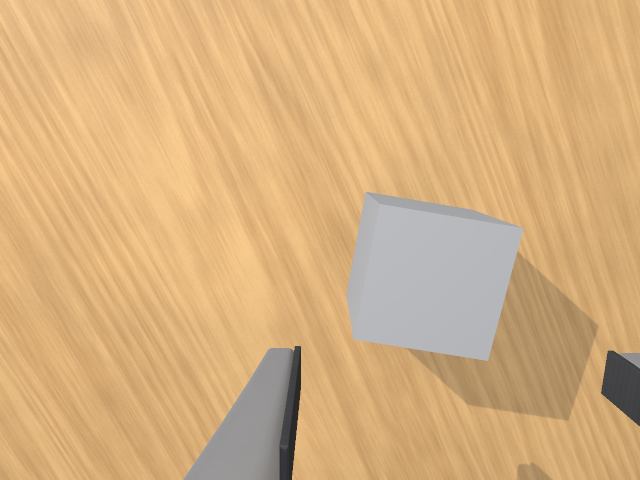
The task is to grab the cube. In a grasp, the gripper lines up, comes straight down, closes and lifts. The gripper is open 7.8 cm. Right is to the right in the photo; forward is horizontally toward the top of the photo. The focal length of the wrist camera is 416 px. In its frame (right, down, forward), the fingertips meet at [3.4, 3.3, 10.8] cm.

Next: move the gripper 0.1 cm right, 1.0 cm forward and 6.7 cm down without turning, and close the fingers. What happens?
It's held firmly, and lifts cleanly.
